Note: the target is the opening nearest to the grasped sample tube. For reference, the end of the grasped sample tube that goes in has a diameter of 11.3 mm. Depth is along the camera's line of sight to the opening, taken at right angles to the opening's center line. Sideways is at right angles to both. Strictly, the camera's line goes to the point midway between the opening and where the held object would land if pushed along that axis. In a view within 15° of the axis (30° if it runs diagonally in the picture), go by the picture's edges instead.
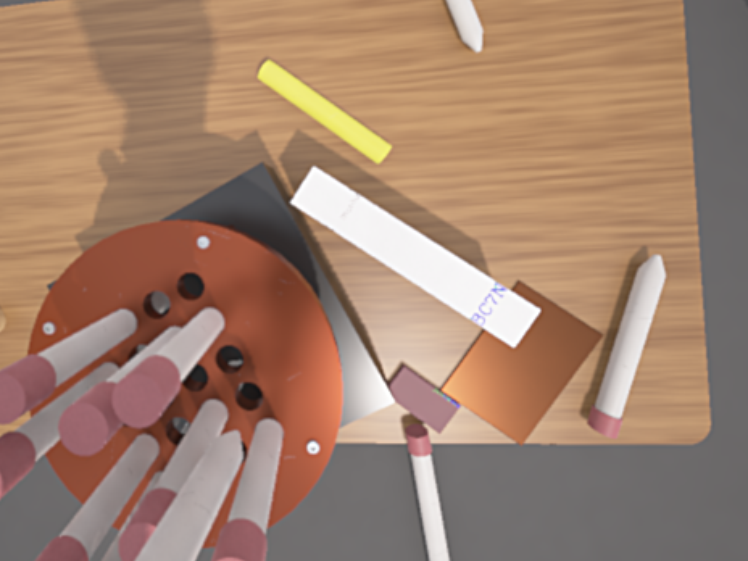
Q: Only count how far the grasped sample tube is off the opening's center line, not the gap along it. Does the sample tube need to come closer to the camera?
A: Yes.
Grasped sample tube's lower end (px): (236, 434)
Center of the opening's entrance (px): (249, 396)
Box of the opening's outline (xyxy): [234, 381, 263, 411]
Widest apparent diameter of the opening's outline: 30 px
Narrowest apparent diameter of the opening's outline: 28 px
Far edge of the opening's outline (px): (243, 409)
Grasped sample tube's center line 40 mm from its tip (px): (181, 532)
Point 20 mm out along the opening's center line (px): (237, 426)
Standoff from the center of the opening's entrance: 21.4 mm
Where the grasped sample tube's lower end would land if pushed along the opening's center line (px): (248, 400)
